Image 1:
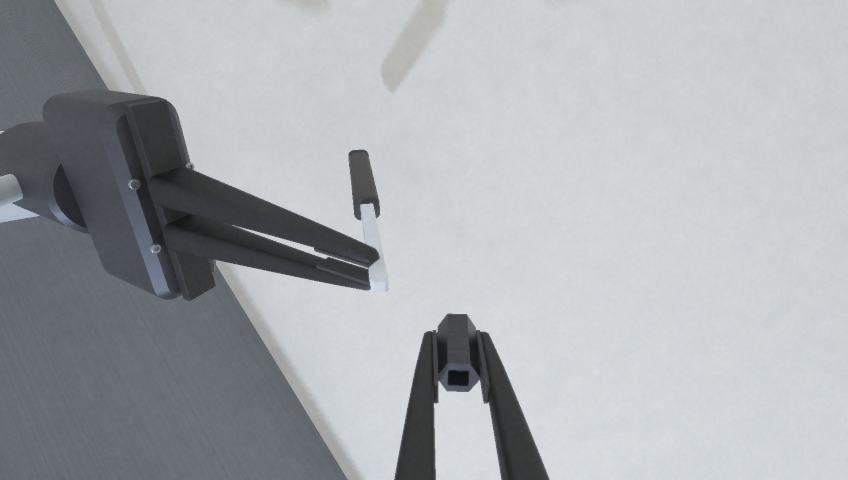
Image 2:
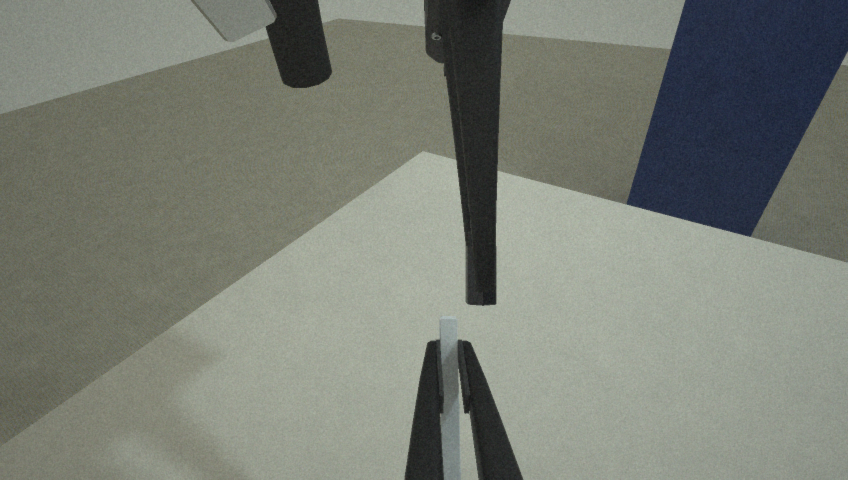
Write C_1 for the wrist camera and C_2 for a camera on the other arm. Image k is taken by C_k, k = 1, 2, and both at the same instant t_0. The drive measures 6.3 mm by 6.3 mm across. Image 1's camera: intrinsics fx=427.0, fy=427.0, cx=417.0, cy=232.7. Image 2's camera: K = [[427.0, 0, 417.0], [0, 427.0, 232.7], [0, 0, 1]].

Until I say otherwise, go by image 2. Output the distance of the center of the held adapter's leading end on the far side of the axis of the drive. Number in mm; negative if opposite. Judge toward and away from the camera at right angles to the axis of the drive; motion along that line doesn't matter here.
29
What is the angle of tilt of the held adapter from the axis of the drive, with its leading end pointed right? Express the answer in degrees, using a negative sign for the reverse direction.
-2
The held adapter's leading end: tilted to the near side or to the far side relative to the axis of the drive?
Far side
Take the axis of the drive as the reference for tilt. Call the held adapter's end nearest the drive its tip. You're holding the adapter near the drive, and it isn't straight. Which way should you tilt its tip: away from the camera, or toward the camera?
toward
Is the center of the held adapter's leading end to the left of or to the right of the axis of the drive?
Right
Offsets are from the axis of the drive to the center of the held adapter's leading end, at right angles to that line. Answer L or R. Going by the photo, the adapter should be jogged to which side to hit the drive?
L
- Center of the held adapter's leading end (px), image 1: (456, 326)
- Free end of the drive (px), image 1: (379, 286)
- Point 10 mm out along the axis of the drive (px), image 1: (382, 303)
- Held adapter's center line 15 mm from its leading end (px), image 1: (457, 355)
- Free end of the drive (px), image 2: (447, 316)
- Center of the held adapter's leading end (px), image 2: (480, 303)
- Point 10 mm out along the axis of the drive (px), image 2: (447, 289)
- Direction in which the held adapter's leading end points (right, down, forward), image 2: [-0.01, 1.00, -0.03]
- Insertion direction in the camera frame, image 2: [0.00, 0.97, -0.25]
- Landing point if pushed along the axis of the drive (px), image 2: (481, 320)
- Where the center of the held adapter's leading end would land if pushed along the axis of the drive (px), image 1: (451, 314)
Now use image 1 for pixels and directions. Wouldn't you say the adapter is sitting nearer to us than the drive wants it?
No
